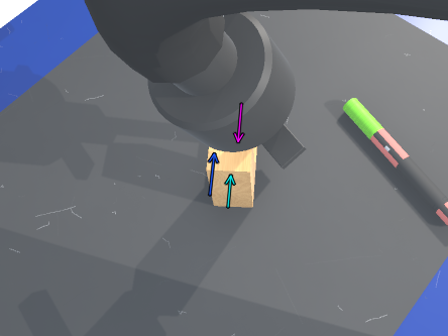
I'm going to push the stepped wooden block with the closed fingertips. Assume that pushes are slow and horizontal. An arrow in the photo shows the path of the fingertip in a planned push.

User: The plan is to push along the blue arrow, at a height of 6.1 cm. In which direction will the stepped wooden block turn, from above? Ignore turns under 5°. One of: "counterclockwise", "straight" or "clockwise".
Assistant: clockwise
